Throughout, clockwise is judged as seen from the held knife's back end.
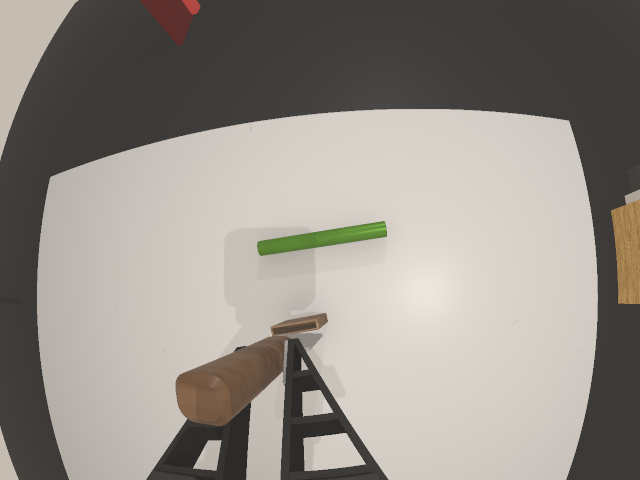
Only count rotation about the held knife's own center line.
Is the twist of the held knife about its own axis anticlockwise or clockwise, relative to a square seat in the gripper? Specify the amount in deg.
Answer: 8.1° clockwise
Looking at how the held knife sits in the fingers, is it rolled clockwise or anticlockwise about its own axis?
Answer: clockwise
